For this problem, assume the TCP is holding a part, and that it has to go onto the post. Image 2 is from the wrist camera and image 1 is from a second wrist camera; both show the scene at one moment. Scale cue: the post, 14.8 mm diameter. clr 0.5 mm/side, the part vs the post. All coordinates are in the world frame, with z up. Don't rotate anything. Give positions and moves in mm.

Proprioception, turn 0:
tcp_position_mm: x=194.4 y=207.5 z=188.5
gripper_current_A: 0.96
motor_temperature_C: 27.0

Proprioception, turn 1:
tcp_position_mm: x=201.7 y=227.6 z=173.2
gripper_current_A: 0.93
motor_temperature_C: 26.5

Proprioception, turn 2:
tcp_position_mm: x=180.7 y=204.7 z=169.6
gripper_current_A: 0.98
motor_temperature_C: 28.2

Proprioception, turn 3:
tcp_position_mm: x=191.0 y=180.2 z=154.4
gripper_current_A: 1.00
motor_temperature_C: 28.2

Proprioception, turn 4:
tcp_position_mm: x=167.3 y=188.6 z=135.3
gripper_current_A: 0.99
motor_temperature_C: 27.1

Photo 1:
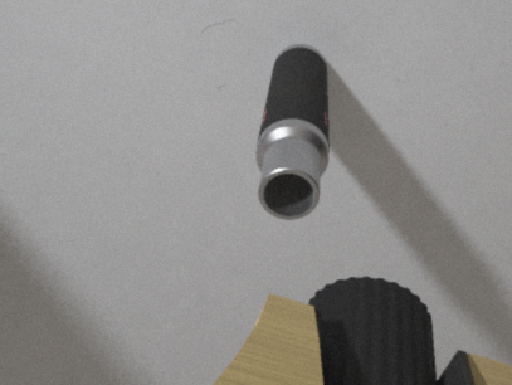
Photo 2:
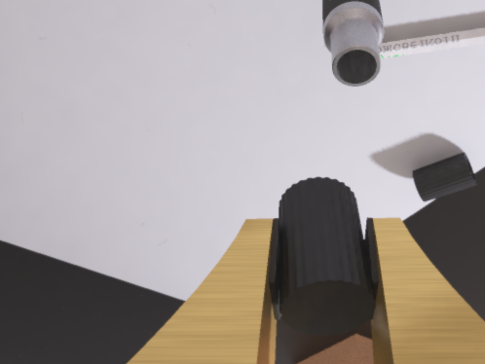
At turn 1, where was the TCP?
x=201.7 y=227.6 z=173.2
